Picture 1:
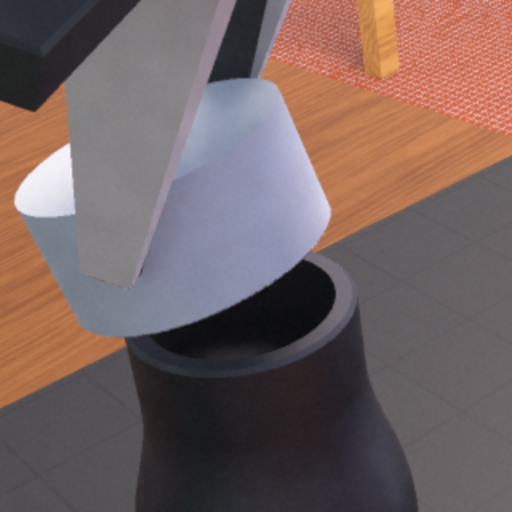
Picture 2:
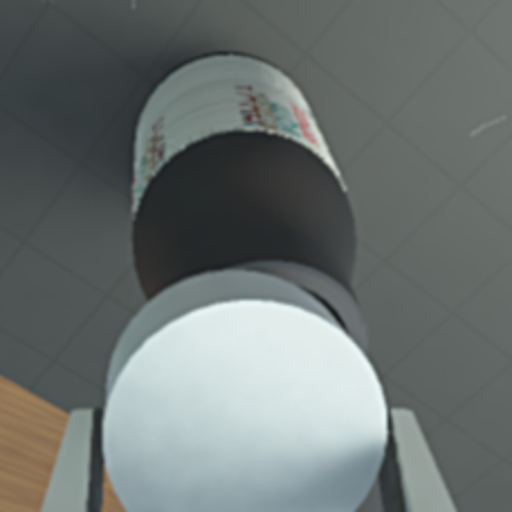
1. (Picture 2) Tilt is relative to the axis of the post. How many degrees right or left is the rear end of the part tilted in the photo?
4° right.

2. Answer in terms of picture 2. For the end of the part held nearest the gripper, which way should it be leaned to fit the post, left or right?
left

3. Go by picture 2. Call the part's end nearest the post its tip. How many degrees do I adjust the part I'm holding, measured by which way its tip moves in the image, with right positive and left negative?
4°

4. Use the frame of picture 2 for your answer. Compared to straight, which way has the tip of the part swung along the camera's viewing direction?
Away from the camera

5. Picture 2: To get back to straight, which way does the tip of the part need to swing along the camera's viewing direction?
Toward the camera

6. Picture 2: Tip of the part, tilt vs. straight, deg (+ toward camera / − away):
-15°

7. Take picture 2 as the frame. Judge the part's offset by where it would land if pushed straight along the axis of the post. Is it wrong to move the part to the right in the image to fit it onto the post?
No

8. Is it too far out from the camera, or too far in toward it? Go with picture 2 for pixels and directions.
Too far in toward the camera, 2.4 mm.
